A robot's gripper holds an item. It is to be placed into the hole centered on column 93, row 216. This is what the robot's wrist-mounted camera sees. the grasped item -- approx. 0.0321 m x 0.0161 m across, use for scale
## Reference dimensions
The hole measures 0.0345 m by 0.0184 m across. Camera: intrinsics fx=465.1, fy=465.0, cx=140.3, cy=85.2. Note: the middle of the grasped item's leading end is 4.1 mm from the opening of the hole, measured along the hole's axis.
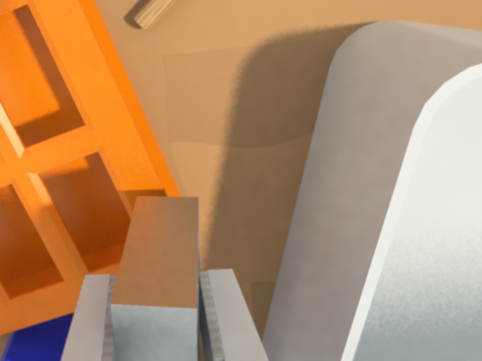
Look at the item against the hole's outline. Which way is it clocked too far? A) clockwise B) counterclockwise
A
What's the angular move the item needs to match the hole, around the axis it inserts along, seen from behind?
20 degrees counterclockwise
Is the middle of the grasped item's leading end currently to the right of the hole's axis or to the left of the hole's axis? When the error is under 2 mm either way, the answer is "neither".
right
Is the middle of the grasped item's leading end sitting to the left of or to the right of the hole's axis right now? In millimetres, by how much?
right, 21.9 mm
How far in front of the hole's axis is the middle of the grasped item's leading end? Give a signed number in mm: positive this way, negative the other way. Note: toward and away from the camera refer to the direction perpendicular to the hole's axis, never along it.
-4.0
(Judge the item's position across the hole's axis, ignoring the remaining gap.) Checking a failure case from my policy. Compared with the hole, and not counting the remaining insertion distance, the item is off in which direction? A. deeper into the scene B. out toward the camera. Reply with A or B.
A
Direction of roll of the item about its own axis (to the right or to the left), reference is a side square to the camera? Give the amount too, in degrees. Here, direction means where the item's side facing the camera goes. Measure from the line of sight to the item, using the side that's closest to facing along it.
left, 7°
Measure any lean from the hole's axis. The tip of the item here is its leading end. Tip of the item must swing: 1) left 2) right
1
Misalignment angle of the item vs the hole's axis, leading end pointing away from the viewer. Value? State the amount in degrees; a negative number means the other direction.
-2
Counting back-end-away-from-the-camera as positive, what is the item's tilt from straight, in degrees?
2 degrees
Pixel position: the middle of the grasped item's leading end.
(169,248)
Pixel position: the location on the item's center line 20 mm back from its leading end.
(163,303)
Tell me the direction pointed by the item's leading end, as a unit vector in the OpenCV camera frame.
[0.12, -0.31, 0.94]
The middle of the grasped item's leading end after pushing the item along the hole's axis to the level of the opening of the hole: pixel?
(169,239)
